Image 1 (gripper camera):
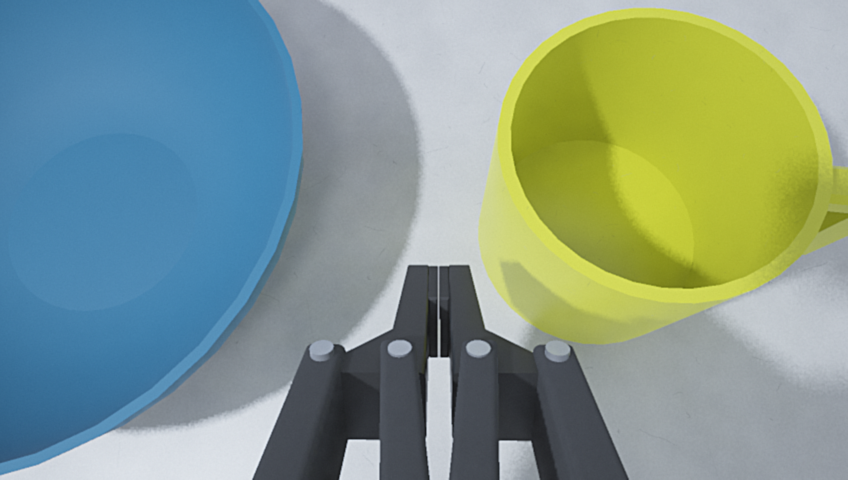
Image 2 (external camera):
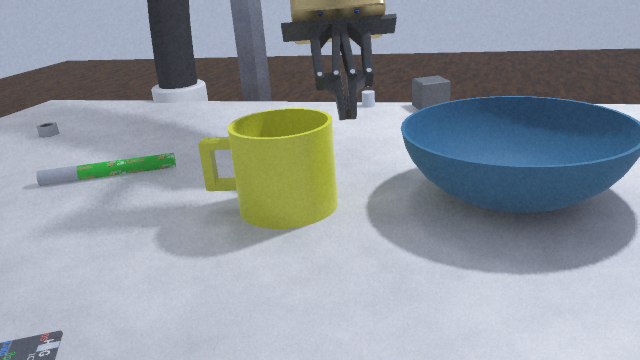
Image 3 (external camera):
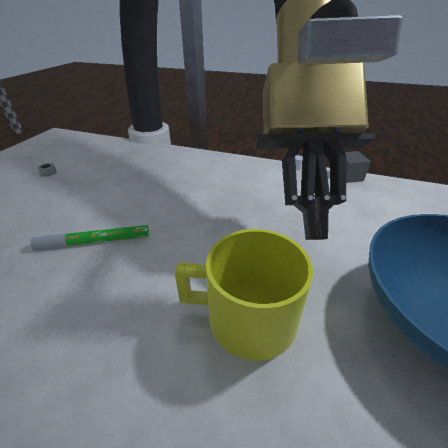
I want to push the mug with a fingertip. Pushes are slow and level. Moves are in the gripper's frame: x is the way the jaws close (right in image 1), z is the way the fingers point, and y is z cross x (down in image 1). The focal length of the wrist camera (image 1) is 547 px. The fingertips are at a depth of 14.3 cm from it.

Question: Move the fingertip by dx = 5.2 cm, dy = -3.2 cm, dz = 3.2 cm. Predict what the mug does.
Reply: It slides, and turns clockwise by about 20° (seen from above).

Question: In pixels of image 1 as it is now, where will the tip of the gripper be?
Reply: [621, 139]
